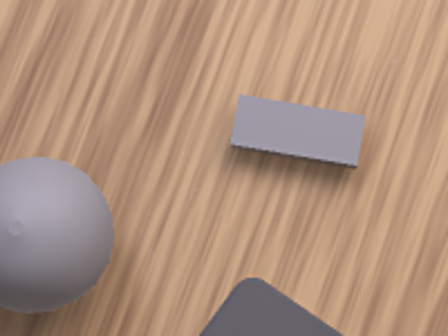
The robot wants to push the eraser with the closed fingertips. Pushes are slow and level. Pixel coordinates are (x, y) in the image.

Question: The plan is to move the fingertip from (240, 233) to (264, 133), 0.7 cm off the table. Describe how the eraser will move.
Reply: It slides, and turns clockwise by about 20° (seen from above).
